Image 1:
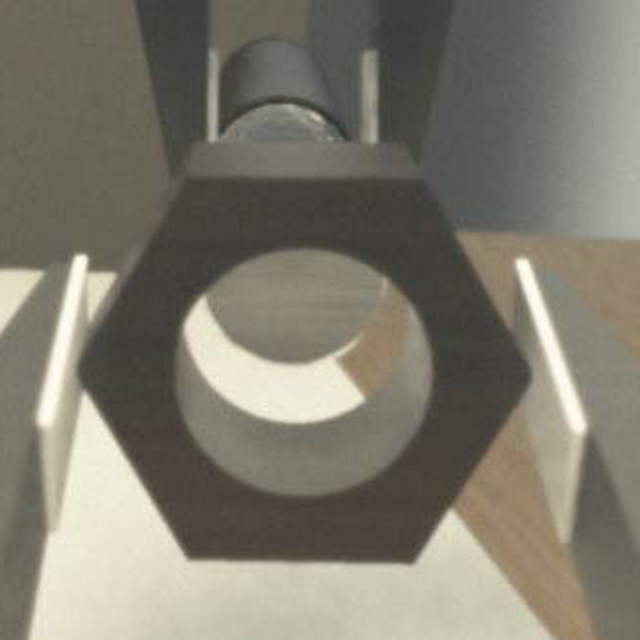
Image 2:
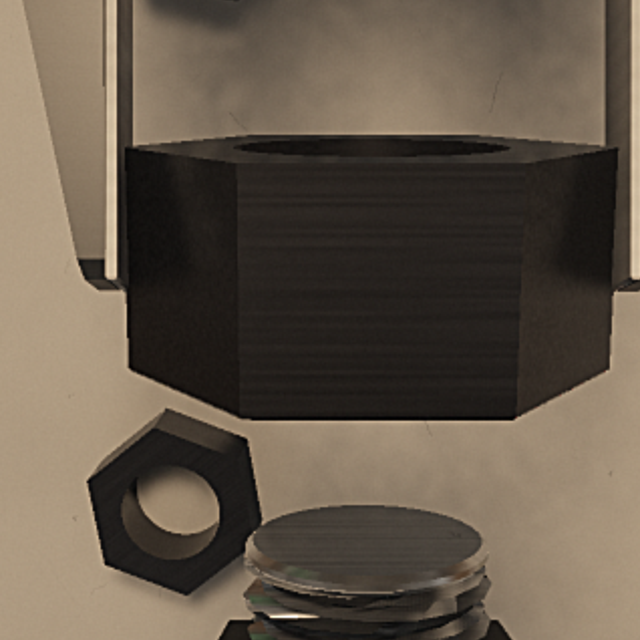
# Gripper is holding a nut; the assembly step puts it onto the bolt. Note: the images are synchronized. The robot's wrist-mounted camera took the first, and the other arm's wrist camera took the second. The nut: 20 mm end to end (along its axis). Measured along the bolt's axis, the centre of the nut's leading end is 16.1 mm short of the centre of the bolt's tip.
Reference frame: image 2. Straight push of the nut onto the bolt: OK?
Yes. It's lined up and straight, so slide it straight on.
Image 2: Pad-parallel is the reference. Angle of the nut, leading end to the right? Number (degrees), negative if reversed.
0
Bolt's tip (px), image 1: [292, 276]
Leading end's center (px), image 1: [296, 314]
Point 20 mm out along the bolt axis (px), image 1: [297, 324]
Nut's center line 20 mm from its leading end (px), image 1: [302, 372]
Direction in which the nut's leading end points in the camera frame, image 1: [0.04, -0.15, 0.99]
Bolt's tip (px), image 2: [366, 537]
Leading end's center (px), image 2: [368, 371]
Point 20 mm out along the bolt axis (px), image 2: [369, 330]
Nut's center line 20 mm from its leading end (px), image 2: [371, 151]
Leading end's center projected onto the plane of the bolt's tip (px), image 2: [367, 537]
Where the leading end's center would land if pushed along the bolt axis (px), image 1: [292, 276]
